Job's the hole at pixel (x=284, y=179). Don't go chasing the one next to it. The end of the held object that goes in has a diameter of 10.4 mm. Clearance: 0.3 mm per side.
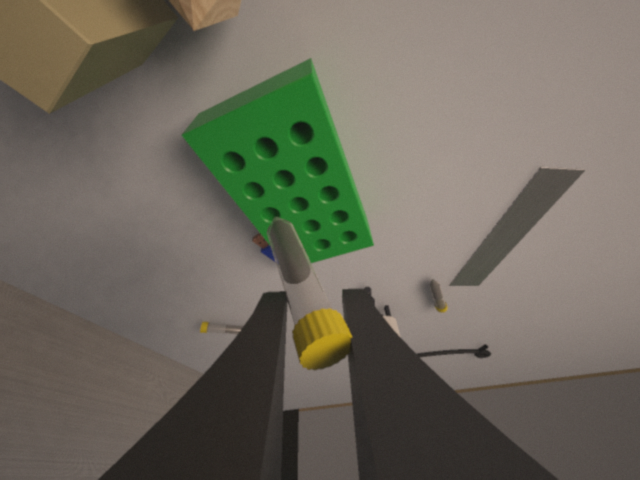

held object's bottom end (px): [276, 219]
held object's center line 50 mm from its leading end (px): [312, 313]
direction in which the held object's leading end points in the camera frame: [-0.32, -0.54, 0.78]
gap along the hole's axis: 40.3 mm
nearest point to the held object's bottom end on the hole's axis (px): [278, 231]
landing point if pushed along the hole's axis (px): [282, 168]

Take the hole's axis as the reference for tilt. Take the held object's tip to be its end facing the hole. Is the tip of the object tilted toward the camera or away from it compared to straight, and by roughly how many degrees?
Away from the camera, 14°

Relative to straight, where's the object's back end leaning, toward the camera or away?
It's leaning toward the camera.

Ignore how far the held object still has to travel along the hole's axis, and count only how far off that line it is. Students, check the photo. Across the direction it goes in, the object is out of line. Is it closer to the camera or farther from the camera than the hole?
Closer

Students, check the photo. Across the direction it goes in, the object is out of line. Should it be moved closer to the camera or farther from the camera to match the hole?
Farther

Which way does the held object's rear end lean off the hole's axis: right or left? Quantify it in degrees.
right, 14°
